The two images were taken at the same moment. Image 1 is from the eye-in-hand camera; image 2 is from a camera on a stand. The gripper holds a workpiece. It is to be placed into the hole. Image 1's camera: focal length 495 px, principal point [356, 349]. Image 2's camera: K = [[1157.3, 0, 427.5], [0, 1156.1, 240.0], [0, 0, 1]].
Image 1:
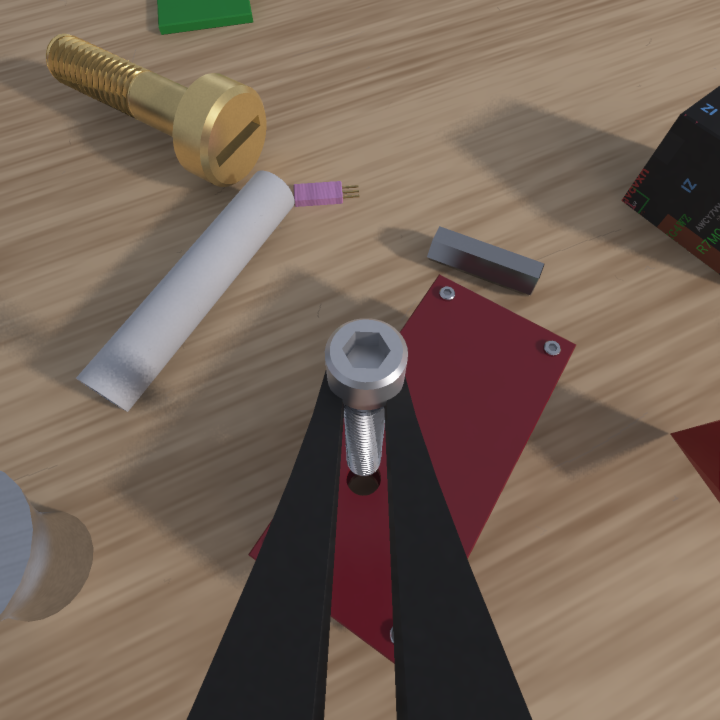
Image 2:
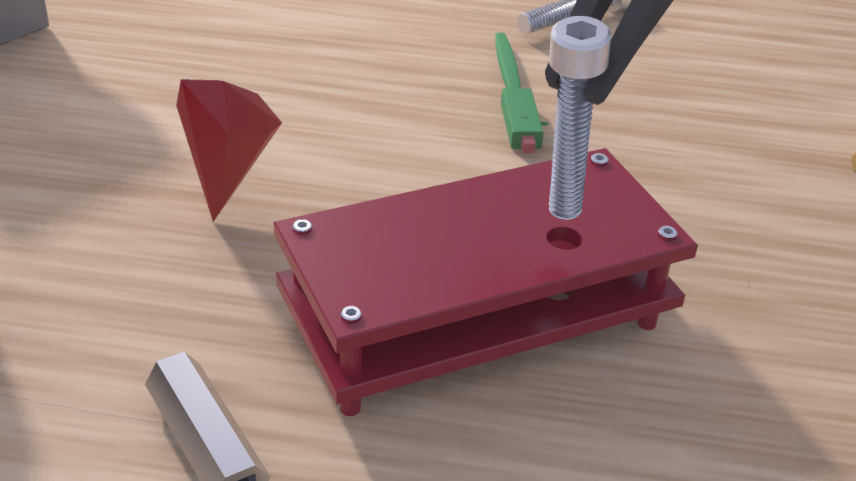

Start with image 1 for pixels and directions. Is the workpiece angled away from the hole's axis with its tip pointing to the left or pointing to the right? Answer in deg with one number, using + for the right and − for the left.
0

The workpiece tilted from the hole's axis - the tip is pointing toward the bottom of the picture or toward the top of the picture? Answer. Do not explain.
Down

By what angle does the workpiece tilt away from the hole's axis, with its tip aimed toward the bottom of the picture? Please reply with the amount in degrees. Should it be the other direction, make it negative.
6

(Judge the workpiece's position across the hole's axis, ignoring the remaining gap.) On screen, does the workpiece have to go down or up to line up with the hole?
Down

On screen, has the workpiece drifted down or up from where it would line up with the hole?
Up
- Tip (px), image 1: [363, 460]
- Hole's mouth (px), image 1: [363, 477]
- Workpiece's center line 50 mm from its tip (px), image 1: [366, 349]
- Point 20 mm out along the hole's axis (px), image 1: [363, 460]
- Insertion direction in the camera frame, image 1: [0.01, 0.42, 0.91]
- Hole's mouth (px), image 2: [564, 238]
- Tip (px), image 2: [565, 209]
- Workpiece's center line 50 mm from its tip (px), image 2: [581, 30]
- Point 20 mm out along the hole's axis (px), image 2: [574, 171]
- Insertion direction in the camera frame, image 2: [-0.05, 0.78, 0.63]
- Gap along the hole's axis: 10.1 mm
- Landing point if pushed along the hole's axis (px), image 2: [560, 242]
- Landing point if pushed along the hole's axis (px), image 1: [363, 469]

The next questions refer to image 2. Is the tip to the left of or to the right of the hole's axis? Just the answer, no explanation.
Left

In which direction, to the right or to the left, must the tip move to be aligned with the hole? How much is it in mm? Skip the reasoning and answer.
Right, 0.8 mm
